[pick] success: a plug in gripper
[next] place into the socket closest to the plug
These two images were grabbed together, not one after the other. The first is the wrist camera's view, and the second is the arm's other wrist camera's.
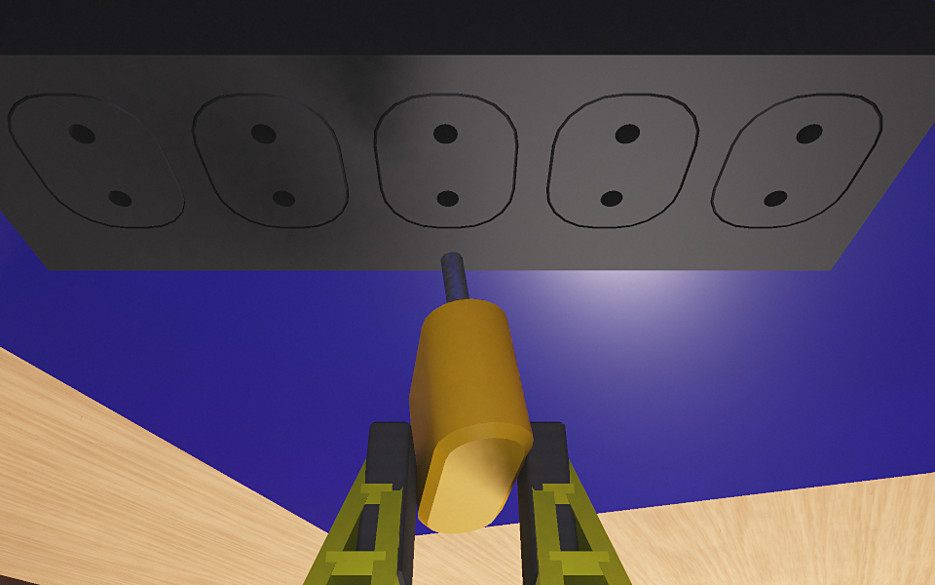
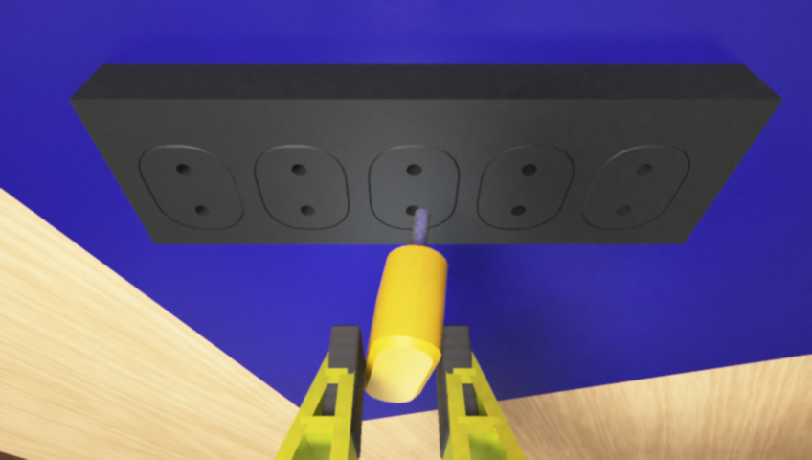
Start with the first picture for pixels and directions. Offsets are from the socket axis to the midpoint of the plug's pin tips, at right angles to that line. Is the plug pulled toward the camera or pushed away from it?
pushed
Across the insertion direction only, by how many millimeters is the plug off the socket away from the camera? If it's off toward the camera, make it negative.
+8 mm
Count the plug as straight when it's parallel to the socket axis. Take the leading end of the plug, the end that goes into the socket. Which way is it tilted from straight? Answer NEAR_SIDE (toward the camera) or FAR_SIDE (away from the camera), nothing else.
FAR_SIDE
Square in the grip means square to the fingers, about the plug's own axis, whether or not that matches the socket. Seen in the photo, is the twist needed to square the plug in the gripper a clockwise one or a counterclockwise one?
It's a counterclockwise twist.
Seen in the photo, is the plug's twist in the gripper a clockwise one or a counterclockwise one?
It's a clockwise twist.
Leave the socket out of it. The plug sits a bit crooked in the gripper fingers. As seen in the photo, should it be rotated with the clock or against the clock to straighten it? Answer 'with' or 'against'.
against
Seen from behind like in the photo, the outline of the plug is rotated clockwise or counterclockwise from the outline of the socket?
clockwise
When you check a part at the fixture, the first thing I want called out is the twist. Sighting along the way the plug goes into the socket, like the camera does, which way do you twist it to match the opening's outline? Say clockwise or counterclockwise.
counterclockwise
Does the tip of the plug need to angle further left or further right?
Further right
